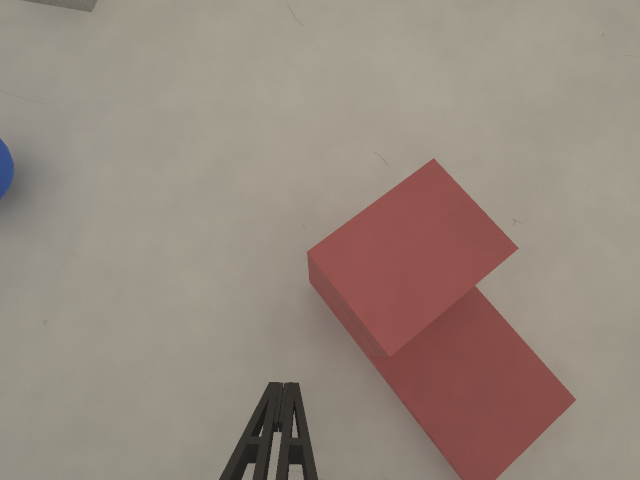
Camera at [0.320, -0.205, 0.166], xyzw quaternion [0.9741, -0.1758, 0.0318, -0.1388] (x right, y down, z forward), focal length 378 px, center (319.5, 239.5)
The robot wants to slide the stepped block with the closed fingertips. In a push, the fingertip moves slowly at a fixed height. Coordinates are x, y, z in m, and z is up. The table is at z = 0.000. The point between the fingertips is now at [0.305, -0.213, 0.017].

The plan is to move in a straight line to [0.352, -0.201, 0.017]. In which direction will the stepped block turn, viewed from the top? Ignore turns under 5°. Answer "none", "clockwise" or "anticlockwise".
none

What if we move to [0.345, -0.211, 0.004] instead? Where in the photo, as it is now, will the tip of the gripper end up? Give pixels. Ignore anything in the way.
[376, 342]

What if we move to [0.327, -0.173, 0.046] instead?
[301, 247]

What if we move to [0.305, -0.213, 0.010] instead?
[285, 385]

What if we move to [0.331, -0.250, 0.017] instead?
[387, 464]

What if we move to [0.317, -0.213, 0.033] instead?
[315, 377]
